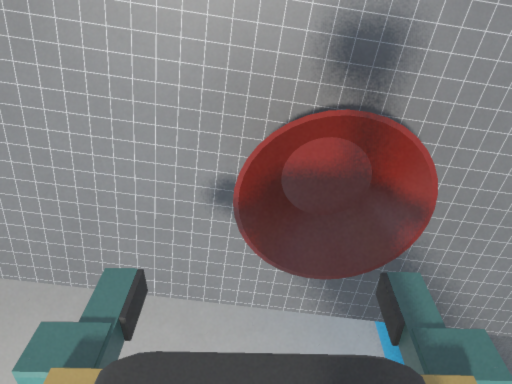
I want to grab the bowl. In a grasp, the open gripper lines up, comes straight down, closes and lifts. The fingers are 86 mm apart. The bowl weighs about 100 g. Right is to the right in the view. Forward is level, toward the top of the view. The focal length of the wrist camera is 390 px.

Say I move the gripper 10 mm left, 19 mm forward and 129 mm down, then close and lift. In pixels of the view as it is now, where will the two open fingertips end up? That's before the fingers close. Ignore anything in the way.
(178, 108) and (315, 110)

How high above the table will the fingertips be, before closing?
23 mm

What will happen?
A finger hits the bowl on the way in.

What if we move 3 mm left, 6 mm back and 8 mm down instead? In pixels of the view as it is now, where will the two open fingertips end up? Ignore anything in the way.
(145, 276) and (362, 279)

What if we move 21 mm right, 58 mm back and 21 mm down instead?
(216, 333) and (389, 336)

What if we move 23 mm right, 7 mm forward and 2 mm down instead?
(207, 263) and (444, 267)

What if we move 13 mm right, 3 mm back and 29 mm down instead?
(194, 237) and (391, 239)

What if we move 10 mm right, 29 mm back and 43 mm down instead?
(197, 260) and (368, 262)

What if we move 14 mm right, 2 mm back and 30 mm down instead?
(196, 234) and (392, 237)

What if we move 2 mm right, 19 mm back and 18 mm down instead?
(167, 280) and (364, 283)
